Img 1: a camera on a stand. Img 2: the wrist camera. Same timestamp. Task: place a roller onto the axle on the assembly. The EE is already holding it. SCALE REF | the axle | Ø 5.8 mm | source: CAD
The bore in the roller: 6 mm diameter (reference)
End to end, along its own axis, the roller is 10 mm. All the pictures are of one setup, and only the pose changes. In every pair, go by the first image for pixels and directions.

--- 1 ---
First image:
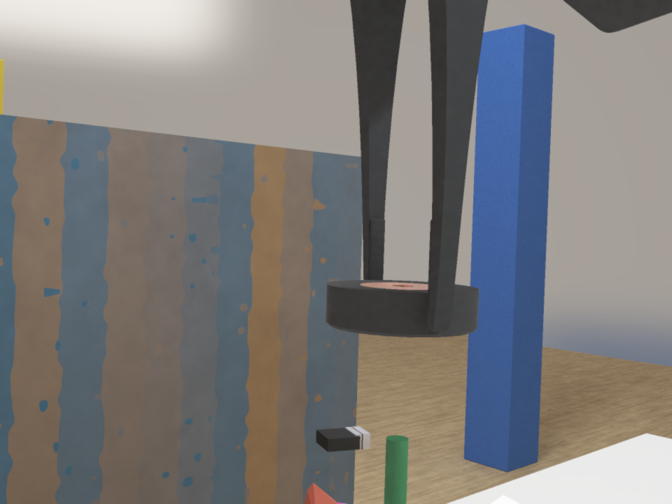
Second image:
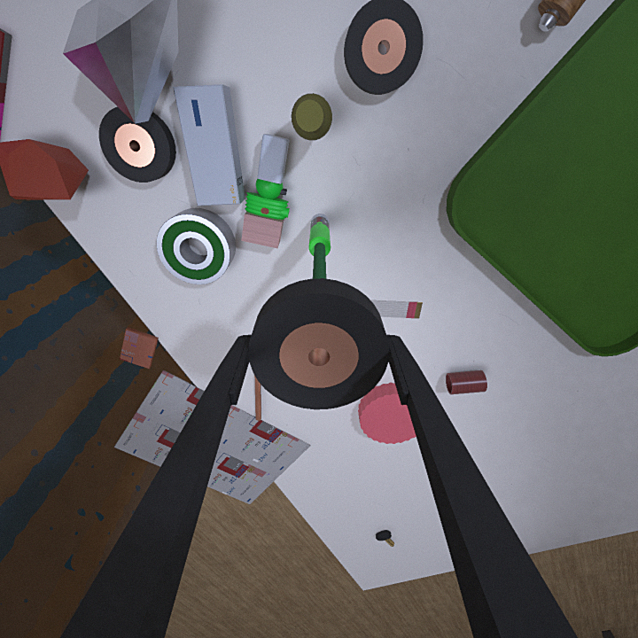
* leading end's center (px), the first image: x=400, y=326
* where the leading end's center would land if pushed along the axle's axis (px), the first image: x=397, y=438

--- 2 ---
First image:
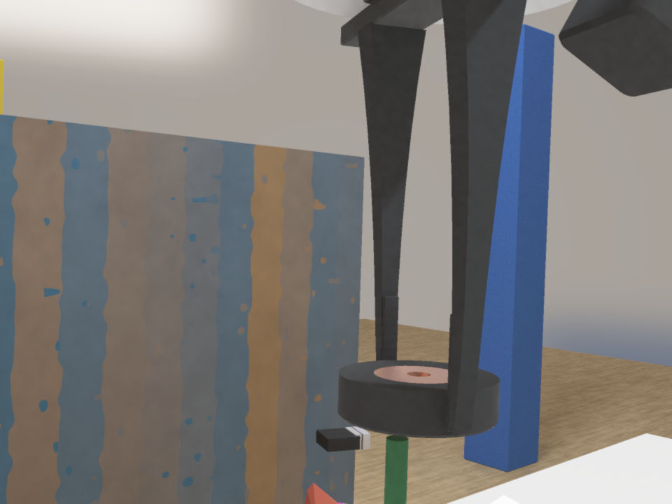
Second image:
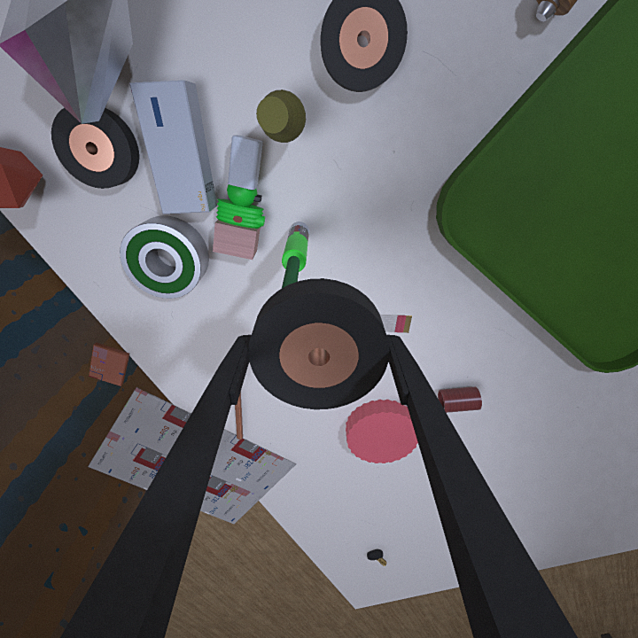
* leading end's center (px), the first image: x=417, y=416
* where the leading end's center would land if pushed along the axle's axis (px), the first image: x=415, y=451

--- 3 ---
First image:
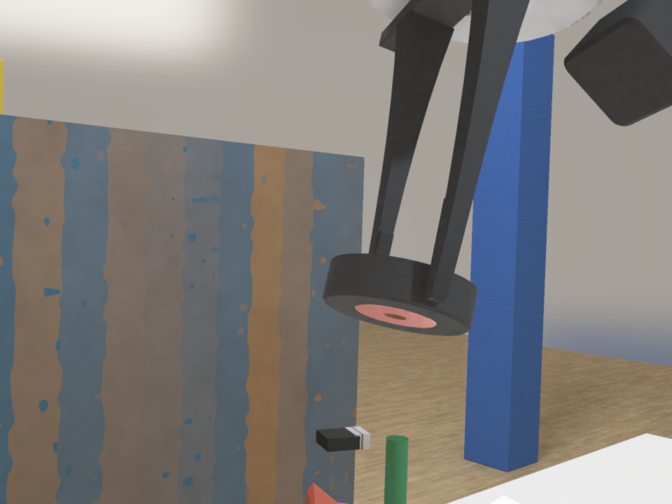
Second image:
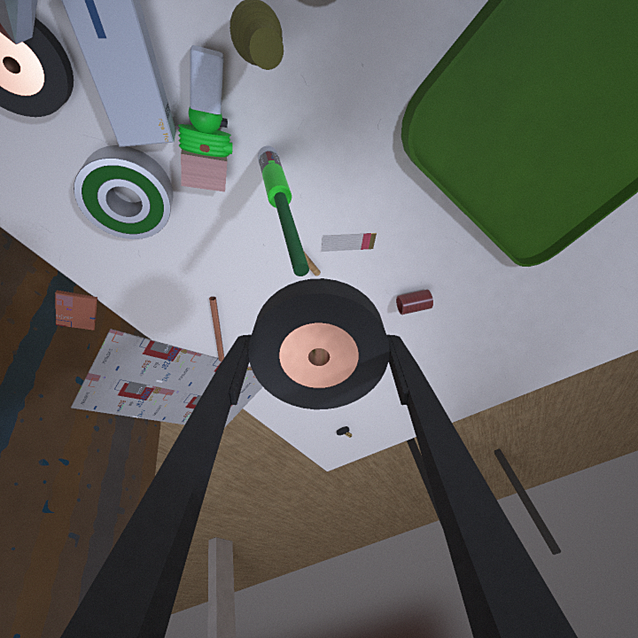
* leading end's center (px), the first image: x=395, y=316
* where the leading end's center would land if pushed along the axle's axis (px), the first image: x=391, y=438
